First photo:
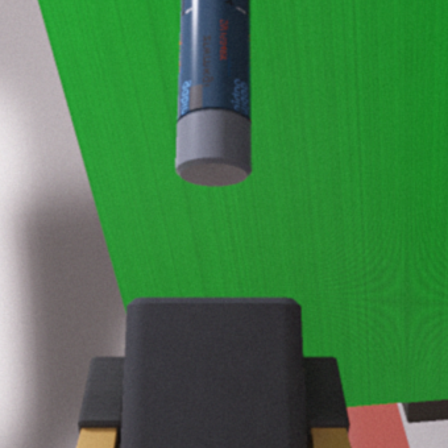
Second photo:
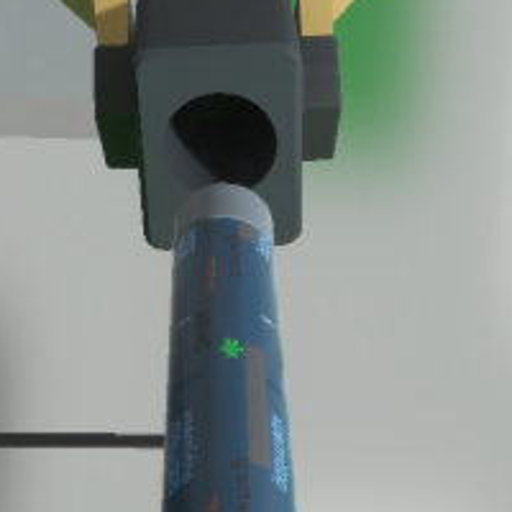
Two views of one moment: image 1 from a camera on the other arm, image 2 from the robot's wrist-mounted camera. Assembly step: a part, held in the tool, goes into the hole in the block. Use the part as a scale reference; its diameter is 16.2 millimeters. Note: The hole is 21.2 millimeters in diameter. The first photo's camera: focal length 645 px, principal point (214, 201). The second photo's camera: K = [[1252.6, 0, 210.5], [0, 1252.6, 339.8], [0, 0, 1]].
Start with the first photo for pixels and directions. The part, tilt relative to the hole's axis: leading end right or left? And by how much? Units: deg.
left, 1 degree
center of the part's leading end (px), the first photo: (213, 175)
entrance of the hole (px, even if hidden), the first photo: (213, 311)
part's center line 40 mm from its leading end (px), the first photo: (215, 12)
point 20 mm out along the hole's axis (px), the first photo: (213, 214)
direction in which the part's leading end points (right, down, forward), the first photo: [-0.01, 0.95, -0.30]
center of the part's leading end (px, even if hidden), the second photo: (223, 224)
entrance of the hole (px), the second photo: (219, 146)
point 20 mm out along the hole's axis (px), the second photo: (222, 198)
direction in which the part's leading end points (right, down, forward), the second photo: [0.00, -0.57, 0.82]
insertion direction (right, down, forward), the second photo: [-0.01, -0.57, 0.82]
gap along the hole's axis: 29 mm
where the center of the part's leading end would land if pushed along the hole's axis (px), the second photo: (219, 146)
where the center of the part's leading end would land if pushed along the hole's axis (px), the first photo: (213, 311)
